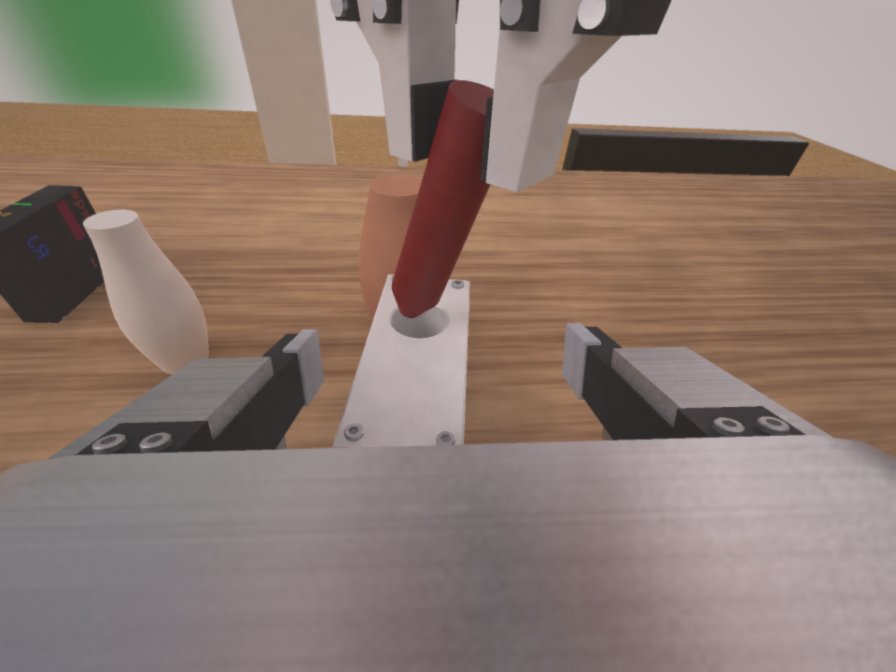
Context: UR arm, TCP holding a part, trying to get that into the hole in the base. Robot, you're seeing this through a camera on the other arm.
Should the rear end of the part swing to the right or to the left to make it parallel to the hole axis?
left

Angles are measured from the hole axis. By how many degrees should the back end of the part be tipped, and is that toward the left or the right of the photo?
14°, toward the left.

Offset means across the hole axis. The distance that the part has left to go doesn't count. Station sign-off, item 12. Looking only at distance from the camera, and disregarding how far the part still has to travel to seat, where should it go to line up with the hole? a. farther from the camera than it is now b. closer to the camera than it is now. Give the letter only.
a

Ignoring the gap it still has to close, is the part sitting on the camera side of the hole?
Yes

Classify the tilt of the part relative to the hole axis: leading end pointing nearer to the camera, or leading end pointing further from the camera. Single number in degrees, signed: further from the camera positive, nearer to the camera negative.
11

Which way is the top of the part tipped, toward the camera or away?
toward
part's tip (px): (409, 310)
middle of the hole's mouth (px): (419, 318)
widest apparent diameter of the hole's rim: 57 px
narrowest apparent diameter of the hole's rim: 35 px
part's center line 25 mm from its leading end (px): (426, 262)
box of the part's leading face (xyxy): [399, 302, 419, 318]
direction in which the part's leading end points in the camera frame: [-0.31, 0.60, 0.74]
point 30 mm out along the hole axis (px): (420, 252)
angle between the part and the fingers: 20°
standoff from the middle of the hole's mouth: 7.6 mm
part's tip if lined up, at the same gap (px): (419, 303)
